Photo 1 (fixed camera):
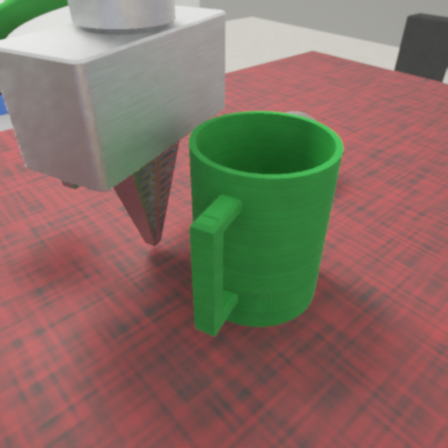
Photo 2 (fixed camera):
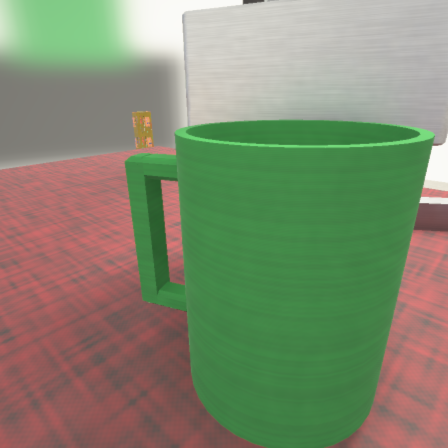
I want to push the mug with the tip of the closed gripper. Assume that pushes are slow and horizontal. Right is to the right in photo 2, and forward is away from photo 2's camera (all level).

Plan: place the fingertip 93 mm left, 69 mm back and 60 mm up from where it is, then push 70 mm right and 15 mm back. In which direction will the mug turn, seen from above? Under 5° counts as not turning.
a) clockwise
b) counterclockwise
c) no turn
b
